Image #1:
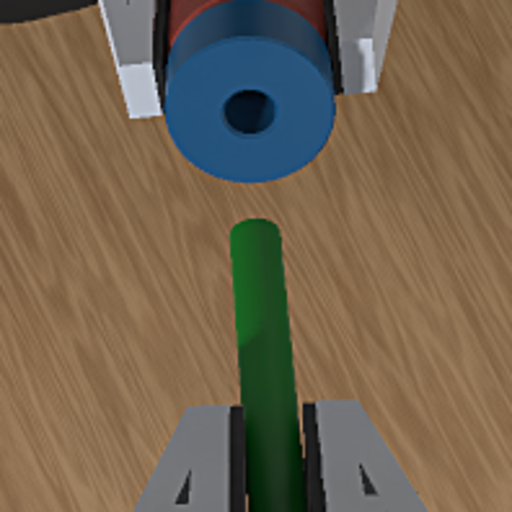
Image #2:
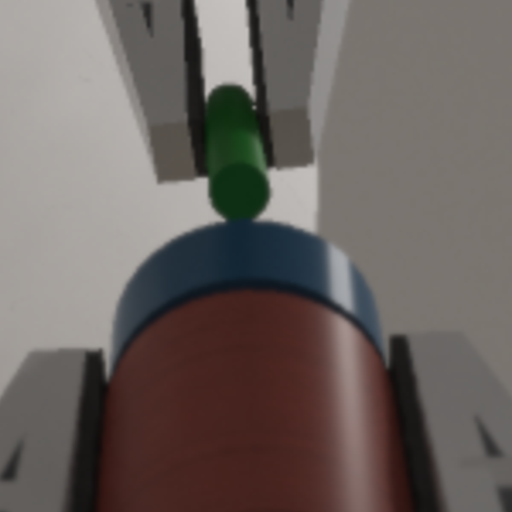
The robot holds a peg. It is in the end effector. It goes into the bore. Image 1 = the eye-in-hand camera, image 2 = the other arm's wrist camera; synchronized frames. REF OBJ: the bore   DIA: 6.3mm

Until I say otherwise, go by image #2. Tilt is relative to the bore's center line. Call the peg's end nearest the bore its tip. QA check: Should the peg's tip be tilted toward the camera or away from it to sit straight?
The tip should be tilted 13° away from the camera.
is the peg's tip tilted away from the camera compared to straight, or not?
no
